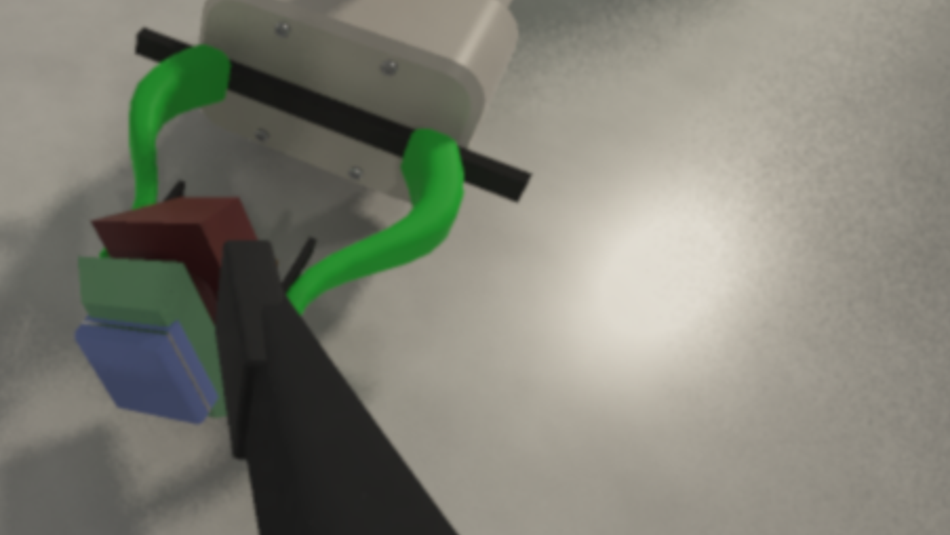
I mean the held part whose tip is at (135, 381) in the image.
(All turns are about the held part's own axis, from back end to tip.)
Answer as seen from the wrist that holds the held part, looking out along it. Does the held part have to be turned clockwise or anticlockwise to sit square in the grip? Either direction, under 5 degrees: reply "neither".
Anticlockwise
